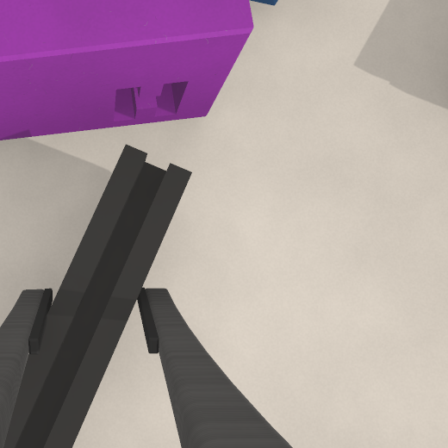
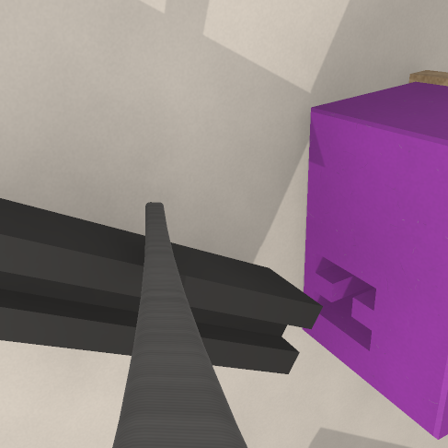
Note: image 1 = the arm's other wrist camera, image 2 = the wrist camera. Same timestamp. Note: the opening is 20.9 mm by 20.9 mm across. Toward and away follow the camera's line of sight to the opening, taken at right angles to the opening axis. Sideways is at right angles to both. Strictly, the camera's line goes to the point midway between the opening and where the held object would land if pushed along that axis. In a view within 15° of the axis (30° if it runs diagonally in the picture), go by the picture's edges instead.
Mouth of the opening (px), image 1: [148, 102]
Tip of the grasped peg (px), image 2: [278, 318]
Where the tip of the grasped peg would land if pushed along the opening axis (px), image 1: [145, 105]
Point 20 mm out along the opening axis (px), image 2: [285, 322]
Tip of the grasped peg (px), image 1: [154, 170]
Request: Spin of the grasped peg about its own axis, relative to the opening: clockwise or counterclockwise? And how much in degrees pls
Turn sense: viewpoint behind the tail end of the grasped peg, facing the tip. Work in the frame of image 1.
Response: 0.0°
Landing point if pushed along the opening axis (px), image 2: [337, 294]
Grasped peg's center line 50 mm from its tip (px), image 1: [87, 320]
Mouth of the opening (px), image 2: [341, 300]
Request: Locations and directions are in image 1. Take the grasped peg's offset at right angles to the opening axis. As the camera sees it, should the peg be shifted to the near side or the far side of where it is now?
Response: the near side
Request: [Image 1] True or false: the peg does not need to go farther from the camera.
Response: True
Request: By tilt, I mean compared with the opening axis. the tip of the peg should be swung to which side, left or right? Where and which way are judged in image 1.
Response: left
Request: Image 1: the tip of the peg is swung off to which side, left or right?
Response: right
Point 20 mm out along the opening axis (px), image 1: [157, 164]
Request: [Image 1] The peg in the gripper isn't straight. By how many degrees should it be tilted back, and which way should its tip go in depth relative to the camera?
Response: 6.2°, tip toward the camera
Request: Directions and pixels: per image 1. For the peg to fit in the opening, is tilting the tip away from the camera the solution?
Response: No
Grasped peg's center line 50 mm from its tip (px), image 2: [129, 289]
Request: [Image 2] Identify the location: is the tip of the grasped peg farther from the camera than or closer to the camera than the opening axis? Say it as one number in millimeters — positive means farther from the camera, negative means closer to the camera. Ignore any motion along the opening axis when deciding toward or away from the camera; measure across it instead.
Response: 1
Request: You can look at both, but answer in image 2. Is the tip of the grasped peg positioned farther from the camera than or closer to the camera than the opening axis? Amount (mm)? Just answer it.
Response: Farther, 1 mm
